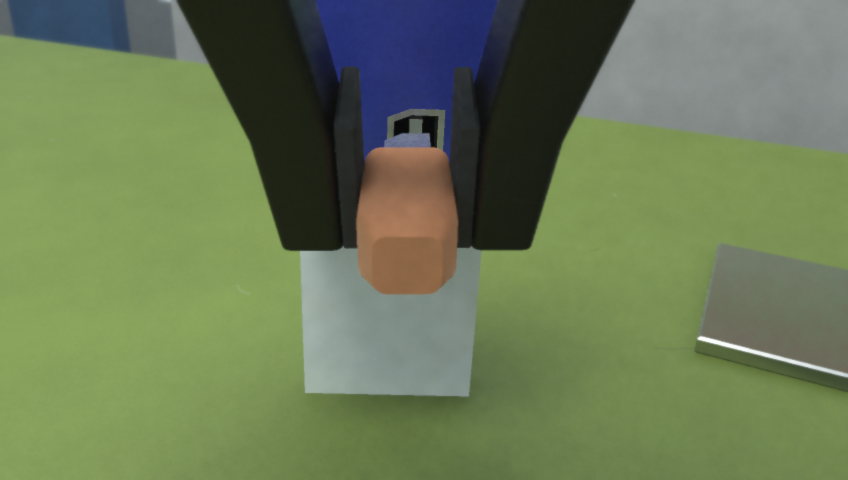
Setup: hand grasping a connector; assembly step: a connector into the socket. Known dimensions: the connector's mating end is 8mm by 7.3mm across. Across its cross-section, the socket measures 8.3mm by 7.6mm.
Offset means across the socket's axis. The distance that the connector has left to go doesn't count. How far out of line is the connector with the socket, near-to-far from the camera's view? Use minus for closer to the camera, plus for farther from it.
+0.8 mm
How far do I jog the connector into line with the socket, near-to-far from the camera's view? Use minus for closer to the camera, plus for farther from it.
-0.8 mm
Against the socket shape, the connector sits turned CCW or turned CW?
CCW
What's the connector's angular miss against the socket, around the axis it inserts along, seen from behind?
2 degrees counterclockwise
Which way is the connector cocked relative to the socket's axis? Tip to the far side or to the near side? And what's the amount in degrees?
0°
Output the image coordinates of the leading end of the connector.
(407, 156)
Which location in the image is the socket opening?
(415, 138)
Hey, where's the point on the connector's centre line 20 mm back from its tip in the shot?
(407, 203)
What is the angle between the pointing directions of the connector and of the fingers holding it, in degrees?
73
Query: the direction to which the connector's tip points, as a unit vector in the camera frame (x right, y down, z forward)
[-0.02, -0.44, 0.90]
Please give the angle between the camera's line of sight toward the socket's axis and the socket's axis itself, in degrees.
18
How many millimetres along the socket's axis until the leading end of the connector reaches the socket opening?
6.7 mm
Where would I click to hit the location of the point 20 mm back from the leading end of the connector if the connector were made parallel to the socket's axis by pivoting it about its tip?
(407, 204)
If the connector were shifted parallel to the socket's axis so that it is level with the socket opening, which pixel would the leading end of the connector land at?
(407, 142)
